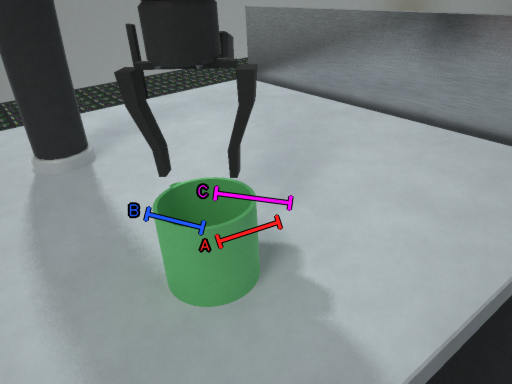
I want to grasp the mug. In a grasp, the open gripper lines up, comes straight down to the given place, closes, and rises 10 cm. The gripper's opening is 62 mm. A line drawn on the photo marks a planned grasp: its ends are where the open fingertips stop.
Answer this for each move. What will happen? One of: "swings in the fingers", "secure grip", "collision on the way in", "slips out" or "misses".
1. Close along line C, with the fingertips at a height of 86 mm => misses
